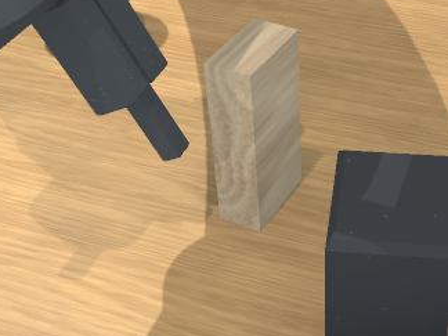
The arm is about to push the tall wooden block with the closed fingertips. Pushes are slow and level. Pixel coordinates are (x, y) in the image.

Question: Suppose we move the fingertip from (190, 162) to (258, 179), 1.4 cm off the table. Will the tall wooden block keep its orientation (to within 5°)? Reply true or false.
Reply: false
